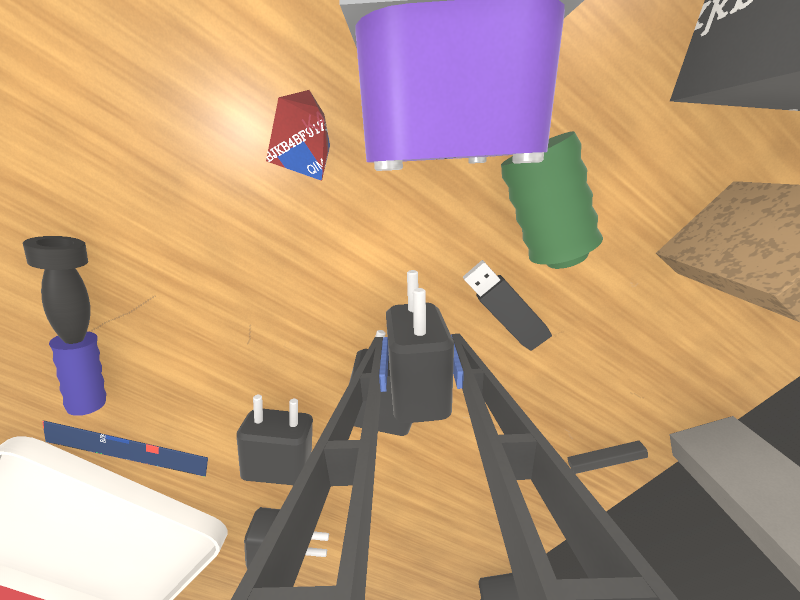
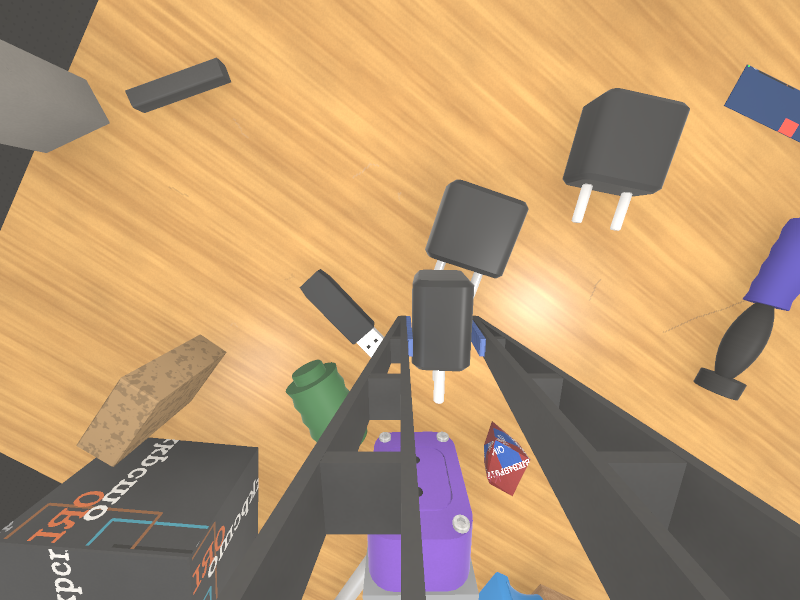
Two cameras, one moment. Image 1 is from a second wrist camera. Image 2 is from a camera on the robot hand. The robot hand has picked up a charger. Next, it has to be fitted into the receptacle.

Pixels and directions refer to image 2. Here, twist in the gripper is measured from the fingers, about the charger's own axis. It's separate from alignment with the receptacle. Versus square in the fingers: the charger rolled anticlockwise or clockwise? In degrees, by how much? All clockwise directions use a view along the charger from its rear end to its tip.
clockwise, 5°
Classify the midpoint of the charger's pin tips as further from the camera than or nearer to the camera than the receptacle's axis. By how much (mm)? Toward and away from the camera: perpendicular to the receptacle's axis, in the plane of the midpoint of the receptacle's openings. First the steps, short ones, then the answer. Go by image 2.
Image 2: tip at [437, 390], receptacle at [415, 474]
Image 1: tip at [415, 280], receptacle at [445, 158]
Let g be the gap along the axis, d the offset away from image 2's camera, and s the offset to the right in image 2
s ≈ 9.4 mm
In image 2 it looks 33.5 mm out along the axis: 0.74 g + 0.67 d - 0.03 s = 33.5
In image 1 it looks 39.9 mm out along the axis: 1.0 g + 0.01 d = 39.9
Solving: g = 39.8 mm, d = 6.4 mm
Answer: further, 6.4 mm
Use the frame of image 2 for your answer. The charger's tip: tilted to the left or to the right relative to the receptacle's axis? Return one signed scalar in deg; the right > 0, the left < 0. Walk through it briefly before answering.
Tip at [437, 390]
50 mm back along its center line: [441, 280]
If it were straight, that would be at [440, 280]
The difference has a component of 0.5 px to the right
At about 2.43 px/mm, that's 0.5 / 2.43 = 0.2 mm
Its rear end leans asin(0.2 / 50) = 0° that way
Answer: 0
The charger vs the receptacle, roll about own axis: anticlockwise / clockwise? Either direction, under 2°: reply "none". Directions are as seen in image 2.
clockwise
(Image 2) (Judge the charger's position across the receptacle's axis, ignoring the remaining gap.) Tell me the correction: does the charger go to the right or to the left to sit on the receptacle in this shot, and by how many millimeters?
To the left, 9.4 millimeters
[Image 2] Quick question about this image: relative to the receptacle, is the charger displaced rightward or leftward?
It's displaced rightward.
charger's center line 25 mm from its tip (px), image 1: [416, 338]
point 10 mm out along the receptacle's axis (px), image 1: [445, 193]
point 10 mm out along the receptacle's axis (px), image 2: [415, 456]
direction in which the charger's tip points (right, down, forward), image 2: [0.00, 0.98, 0.21]
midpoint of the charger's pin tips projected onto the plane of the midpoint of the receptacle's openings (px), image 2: [435, 465]
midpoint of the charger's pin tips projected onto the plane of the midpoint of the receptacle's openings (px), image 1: [411, 160]
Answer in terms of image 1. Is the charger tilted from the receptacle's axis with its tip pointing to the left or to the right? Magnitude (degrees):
0°
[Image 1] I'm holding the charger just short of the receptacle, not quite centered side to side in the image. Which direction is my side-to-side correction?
Rightward.
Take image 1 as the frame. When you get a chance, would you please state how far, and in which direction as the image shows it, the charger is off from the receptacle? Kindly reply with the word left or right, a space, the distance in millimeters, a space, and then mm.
left 10.4 mm
